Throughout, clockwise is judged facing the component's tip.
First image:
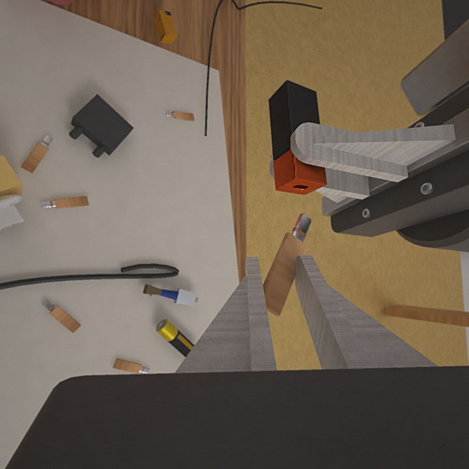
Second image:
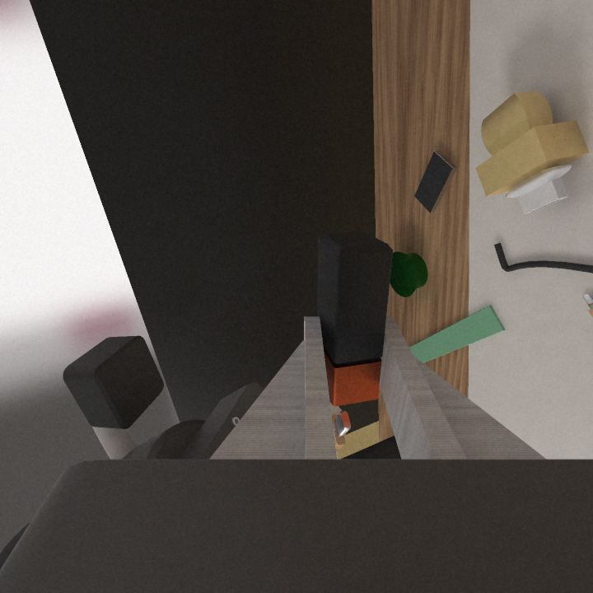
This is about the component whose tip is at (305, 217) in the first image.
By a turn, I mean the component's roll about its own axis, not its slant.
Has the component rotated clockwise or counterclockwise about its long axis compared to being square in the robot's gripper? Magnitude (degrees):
Counterclockwise, 31 degrees
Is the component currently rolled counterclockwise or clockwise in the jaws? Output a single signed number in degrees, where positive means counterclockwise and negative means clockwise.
31
